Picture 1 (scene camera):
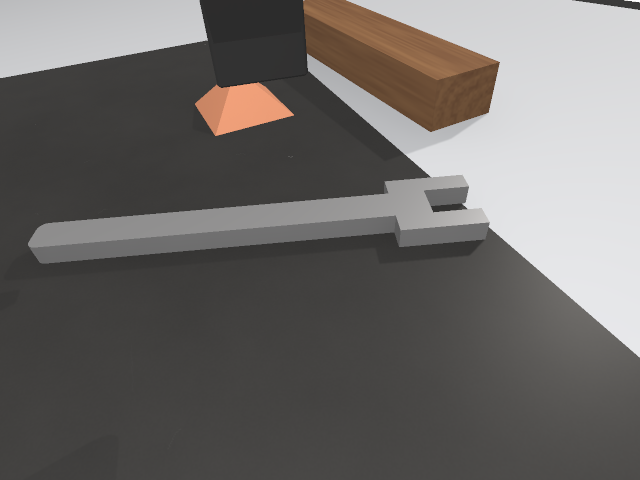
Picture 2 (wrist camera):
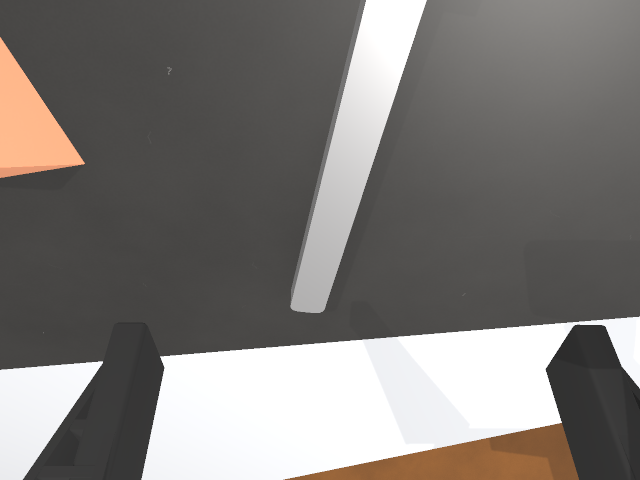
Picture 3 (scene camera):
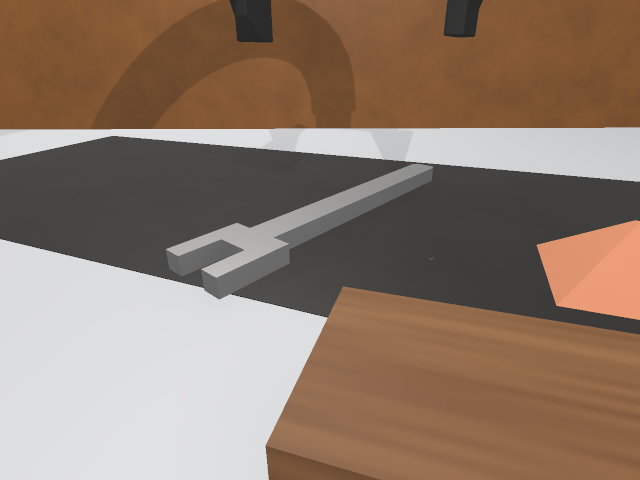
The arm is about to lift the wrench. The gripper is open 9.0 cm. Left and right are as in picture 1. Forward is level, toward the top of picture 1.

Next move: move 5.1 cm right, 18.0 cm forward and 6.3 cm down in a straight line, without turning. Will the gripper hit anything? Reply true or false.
true
